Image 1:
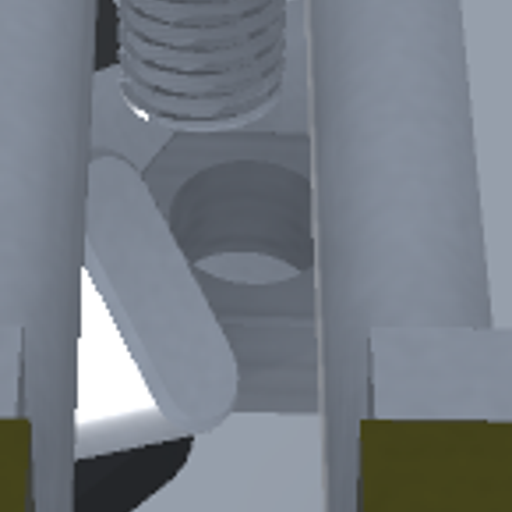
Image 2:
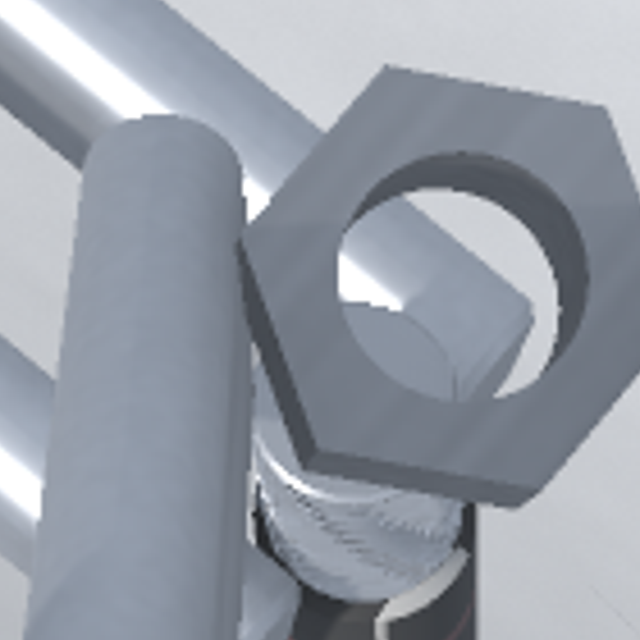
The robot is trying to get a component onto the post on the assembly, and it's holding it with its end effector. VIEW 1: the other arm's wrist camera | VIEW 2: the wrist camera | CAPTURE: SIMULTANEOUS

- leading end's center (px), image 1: (251, 220)
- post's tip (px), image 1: (201, 88)
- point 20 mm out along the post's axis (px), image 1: (201, 420)
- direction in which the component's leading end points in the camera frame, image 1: [0.03, -0.76, -0.65]
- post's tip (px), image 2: (353, 400)
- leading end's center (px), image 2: (439, 307)
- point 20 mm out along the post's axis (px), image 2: (334, 219)
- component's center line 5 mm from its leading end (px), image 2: (457, 284)
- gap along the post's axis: 9.2 mm
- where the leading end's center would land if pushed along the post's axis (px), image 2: (441, 385)
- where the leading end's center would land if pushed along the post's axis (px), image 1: (252, 63)

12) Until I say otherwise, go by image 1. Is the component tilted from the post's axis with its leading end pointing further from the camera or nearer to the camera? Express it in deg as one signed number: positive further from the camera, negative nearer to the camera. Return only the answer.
-11

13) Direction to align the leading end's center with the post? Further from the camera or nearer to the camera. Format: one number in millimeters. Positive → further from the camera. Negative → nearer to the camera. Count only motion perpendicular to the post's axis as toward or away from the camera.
-2.2

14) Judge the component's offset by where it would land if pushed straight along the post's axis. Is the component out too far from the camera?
Yes

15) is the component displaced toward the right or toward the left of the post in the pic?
toward the right

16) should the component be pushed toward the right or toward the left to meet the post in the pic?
toward the left
